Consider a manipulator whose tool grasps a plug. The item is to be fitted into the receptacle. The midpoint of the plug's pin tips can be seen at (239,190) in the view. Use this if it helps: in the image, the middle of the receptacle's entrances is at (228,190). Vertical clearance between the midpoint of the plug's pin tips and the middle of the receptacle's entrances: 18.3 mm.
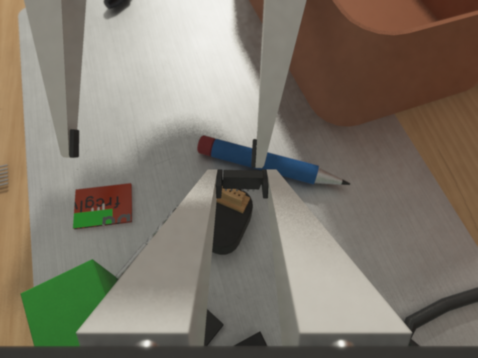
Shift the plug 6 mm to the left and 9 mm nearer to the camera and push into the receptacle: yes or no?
No. That move goes the wrong way. Tilt the plug's upper end 3° to the left and 8° further from the camera, pivoting on its bottom. Twist it 25° clockwise, as seen from its upper end. Move the plug 6 mm to the left and 9 mm further from the camera. Then push it straight in.
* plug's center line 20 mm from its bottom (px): (243,175)
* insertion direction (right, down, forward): [-0.03, 0.46, 0.89]
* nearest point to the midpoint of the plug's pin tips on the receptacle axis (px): (227,173)
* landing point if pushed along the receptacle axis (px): (238,205)
